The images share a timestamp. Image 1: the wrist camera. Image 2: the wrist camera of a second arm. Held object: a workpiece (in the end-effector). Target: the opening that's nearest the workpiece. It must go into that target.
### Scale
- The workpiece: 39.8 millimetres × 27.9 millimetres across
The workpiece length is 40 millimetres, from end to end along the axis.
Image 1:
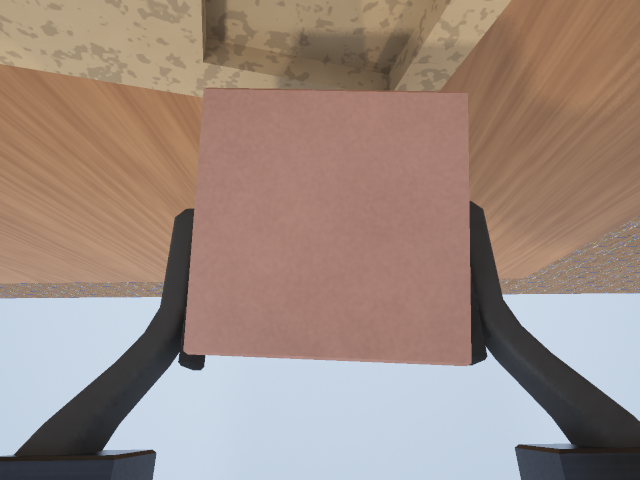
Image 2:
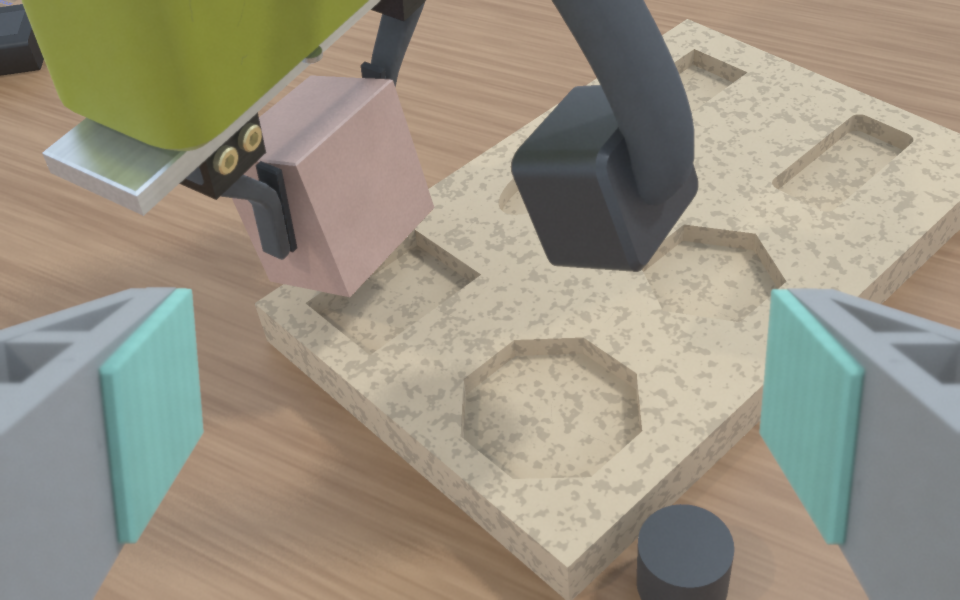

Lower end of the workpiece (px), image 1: x=334, y=126
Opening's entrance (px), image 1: x=318, y=25
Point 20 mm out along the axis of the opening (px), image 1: x=318, y=119
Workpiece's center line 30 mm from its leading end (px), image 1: x=328, y=288
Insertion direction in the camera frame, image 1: [0.00, -0.94, 0.33]
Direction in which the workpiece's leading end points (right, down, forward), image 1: [0.04, -0.99, 0.13]
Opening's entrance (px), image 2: x=393, y=288
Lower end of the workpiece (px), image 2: x=354, y=245
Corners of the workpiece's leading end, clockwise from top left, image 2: x=273, y=282, x=357, y=199, x=432, y=209, x=350, y=297
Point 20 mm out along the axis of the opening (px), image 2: x=382, y=235
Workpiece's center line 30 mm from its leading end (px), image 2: x=316, y=150
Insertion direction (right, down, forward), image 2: [0.09, 0.70, 0.71]
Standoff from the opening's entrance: 15 mm
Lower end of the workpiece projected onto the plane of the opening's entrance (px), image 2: x=363, y=285
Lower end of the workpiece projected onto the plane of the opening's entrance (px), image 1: x=333, y=61
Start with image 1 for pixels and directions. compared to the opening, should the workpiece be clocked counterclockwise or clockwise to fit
clockwise
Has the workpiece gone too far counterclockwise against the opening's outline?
Yes
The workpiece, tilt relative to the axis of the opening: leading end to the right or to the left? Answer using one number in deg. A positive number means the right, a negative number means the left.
2
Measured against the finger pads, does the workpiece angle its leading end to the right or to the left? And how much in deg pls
Right, 3 deg
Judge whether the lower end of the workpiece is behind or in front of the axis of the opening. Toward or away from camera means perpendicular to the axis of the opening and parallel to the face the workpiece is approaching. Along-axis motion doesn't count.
Behind
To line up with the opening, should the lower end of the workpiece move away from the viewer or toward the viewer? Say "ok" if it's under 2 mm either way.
Toward
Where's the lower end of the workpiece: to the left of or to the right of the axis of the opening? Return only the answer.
Right
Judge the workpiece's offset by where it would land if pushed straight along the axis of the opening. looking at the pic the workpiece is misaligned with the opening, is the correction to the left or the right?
to the left
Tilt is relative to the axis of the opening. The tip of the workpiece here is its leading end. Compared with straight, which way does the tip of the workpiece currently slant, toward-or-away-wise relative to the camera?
Toward the camera
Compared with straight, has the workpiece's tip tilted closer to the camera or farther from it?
Closer to the camera.
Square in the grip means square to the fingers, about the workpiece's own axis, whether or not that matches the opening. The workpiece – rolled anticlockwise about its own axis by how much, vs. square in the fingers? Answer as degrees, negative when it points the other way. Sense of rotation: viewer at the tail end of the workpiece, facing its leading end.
1
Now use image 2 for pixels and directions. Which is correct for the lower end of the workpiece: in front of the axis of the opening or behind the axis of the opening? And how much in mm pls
Behind, 4 mm
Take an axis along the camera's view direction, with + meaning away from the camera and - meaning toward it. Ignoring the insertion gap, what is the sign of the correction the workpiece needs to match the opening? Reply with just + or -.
-
